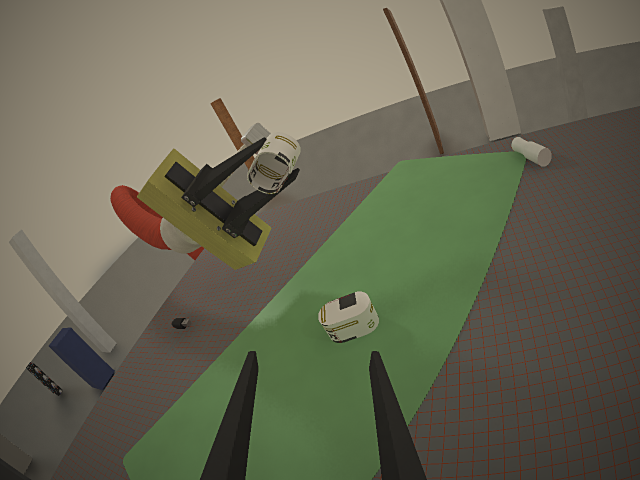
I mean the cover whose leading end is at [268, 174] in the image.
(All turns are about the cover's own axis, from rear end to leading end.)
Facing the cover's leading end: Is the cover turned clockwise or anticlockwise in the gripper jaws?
Anticlockwise
